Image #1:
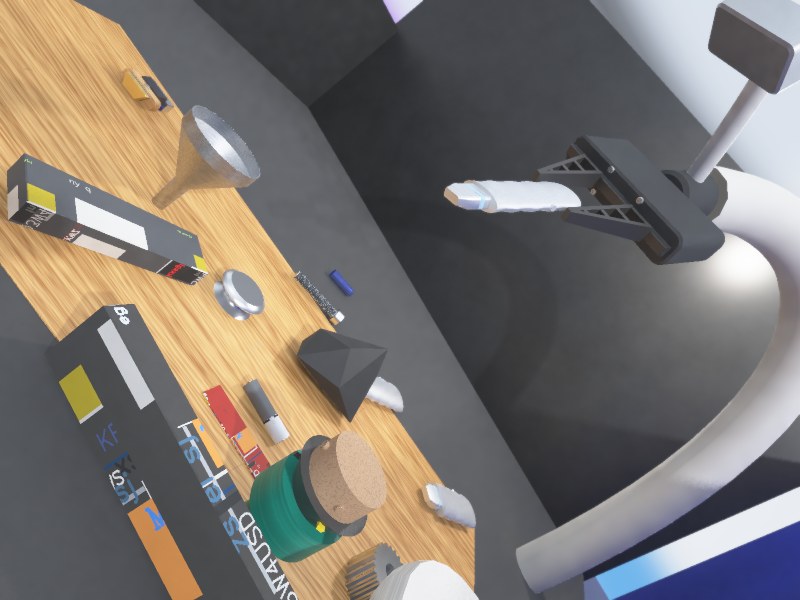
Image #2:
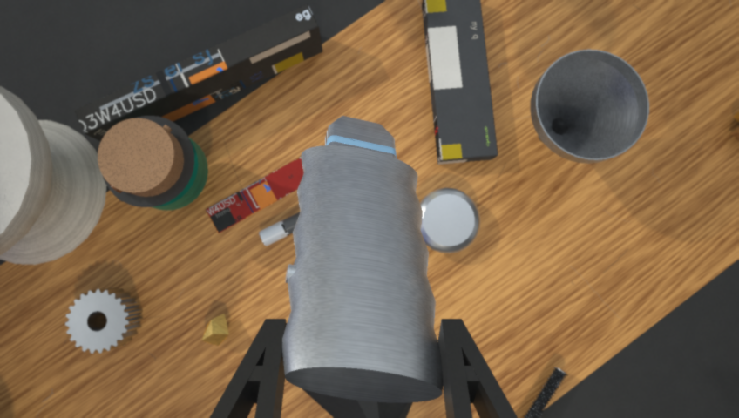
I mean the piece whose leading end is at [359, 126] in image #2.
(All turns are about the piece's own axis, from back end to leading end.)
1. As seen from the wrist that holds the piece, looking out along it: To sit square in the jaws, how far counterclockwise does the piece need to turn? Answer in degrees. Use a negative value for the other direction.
16
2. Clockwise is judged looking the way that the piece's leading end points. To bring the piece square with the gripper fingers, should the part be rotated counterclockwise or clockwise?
Counterclockwise
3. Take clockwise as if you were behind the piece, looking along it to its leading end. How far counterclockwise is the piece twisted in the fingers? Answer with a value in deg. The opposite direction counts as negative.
-16
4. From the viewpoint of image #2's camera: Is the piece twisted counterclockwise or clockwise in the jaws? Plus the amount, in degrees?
16° clockwise
